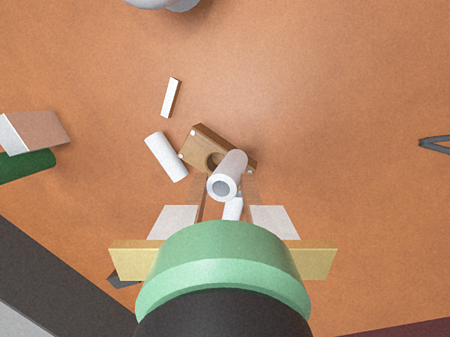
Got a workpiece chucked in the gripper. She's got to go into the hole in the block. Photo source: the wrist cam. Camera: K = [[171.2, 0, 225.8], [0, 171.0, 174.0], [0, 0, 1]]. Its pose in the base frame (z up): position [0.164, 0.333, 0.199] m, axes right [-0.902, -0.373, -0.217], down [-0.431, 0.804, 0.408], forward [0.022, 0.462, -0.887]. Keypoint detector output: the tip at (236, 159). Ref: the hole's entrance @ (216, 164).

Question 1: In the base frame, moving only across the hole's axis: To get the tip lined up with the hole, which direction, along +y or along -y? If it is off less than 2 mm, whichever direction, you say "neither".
+y
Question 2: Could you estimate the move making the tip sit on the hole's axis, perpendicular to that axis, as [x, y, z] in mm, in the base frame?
[21.0, 18.2, 0.0]
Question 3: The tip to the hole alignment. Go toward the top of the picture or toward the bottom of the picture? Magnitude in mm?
8.8 mm down
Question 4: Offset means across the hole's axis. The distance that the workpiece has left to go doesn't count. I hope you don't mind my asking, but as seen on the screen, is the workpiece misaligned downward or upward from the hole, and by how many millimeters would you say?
Upward, 8.8 mm
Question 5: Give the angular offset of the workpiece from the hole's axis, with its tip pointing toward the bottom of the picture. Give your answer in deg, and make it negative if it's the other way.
0
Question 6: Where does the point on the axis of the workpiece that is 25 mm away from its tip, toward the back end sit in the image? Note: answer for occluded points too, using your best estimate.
(232, 167)
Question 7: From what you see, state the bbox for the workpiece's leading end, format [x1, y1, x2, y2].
[225, 149, 247, 170]
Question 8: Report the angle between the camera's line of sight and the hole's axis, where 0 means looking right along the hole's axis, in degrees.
26
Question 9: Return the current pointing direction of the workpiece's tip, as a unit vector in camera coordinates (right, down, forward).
[0.24, -0.41, 0.88]
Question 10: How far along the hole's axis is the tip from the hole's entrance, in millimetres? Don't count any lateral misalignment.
Can't tell exactly at this size: probably 0 to 12 mm. A closer look would settle it.
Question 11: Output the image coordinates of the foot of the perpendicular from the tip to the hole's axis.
(215, 164)
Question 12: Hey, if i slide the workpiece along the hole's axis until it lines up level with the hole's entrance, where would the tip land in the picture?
(237, 159)
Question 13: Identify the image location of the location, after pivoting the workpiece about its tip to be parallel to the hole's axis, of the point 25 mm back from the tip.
(232, 167)
